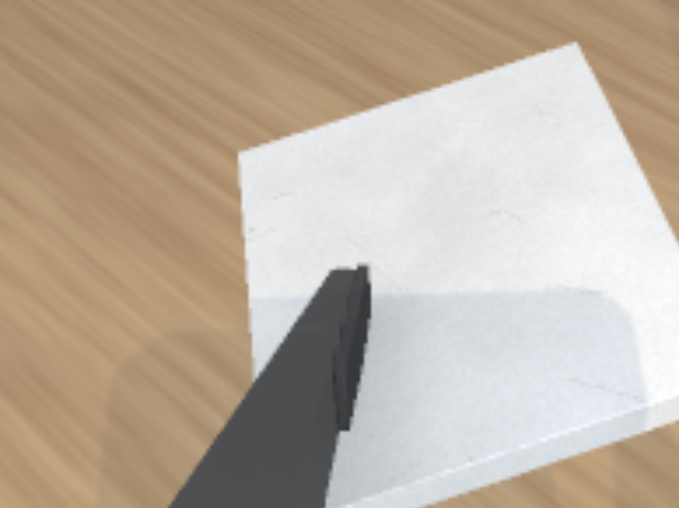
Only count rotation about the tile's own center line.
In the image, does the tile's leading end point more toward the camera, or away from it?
away
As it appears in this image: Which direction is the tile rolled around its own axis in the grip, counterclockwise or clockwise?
counterclockwise
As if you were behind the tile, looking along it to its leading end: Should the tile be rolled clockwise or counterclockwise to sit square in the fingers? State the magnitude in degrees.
clockwise, 14 deg
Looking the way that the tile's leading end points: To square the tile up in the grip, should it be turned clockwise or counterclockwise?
clockwise
